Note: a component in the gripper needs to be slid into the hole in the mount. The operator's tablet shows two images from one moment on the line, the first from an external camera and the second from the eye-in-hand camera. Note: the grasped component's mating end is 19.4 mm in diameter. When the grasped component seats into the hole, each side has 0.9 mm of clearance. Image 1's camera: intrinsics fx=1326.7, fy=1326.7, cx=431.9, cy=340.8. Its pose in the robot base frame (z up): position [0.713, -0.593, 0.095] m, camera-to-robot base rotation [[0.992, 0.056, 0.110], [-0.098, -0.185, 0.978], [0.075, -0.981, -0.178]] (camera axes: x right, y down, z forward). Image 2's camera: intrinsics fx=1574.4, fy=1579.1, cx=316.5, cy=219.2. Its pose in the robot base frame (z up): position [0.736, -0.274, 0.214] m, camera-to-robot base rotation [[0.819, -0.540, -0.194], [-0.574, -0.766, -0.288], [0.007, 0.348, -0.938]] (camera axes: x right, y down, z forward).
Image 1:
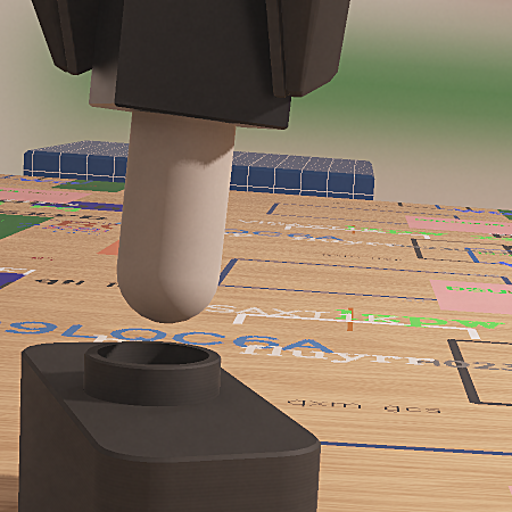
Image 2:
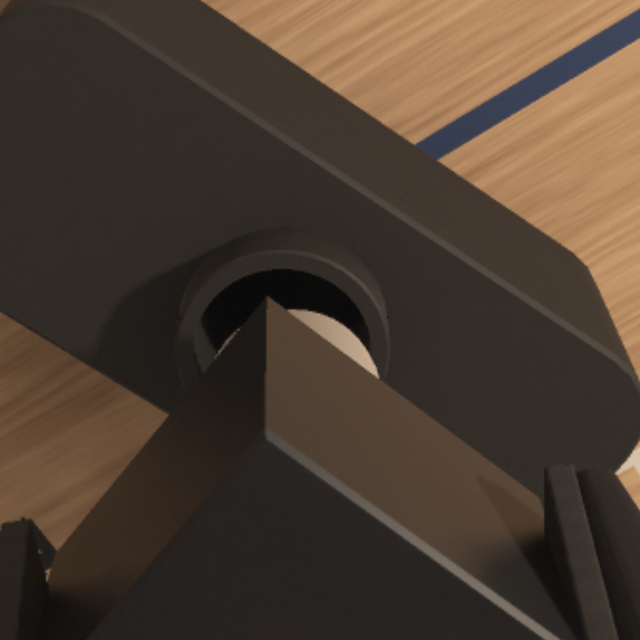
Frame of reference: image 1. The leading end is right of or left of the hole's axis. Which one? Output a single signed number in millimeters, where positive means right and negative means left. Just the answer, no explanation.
+1.6
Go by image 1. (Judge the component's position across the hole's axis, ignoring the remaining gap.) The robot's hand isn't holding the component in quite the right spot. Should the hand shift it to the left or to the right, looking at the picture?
It should shift it to the left.
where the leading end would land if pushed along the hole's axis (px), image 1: (162, 353)
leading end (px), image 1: (163, 322)
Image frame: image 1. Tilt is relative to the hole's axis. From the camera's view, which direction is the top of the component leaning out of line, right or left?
Right
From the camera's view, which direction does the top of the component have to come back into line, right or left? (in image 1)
Left
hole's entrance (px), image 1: (153, 353)
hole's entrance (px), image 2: (282, 351)
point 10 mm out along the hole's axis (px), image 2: (281, 389)
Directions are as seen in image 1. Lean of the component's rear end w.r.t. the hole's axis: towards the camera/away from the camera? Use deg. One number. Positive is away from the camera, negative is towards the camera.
+3
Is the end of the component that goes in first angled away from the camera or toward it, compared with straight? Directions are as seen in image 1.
toward
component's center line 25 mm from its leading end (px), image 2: (294, 458)
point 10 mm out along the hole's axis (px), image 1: (155, 302)
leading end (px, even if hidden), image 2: (292, 366)
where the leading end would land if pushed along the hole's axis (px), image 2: (292, 343)
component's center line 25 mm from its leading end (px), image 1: (176, 192)
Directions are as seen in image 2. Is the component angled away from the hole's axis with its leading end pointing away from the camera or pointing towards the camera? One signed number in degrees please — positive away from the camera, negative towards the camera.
+4
